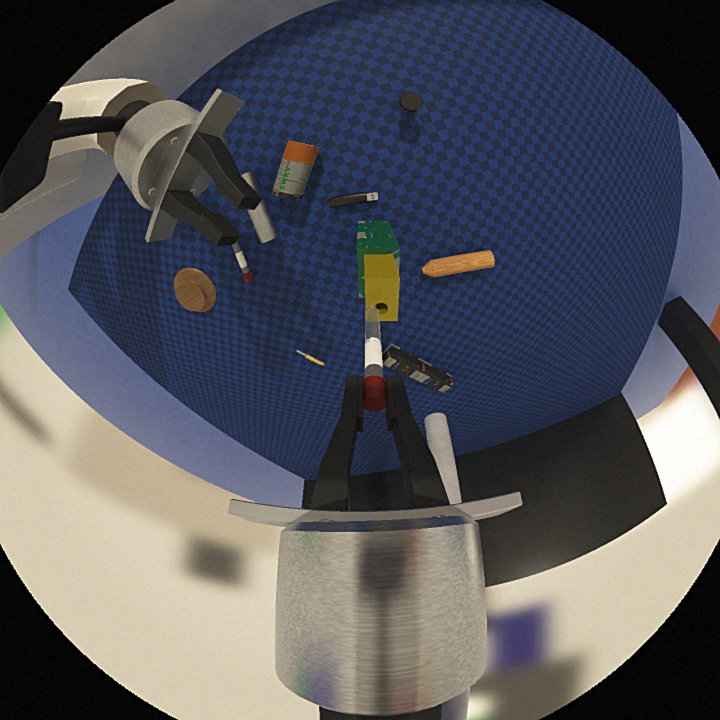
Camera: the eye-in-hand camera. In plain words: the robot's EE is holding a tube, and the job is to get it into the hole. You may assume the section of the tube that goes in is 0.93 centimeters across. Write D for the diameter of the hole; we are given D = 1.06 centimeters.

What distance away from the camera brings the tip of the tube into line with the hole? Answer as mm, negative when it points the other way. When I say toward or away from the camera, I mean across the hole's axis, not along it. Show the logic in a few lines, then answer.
Leading end at (371, 305), hole at (381, 308)
Gap along the axis ≈ 3.1 mm
Pushed straight in, it lands at (371, 303)
Its miss has a component of 5.8 px closer to the camera
Scale that way ≈ 1.12 px/mm
Offset = 5.8 / 1.12 = 5.2 mm
Answer: 5.2
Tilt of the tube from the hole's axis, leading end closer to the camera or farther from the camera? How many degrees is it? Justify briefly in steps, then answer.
If it were straight, the tube would be seen about 34° from end-on
It's seen about 31° from end-on
Its back end leans 34 - 31 = 3° closer to the camera, so its leading end points farther from the camera
Answer: Farther, 3°
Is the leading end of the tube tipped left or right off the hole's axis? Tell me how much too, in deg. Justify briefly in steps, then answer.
Leading end at (371, 305)
50 mm back along its center line: (373, 351)
If it were straight, that would be at (374, 354)
The difference has a component of 1.1 px left
At about 1.76 px/mm, that's 1.1 / 1.76 = 0.6 mm
Its back end leans asin(0.6 / 50) = 1° that way, so its leading end points right
Answer: Right, 1°
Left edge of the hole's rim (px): (373, 309)
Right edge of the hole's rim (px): (388, 308)
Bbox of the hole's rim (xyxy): [374, 302, 388, 314]
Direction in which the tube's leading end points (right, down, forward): [0.02, -0.68, 0.73]
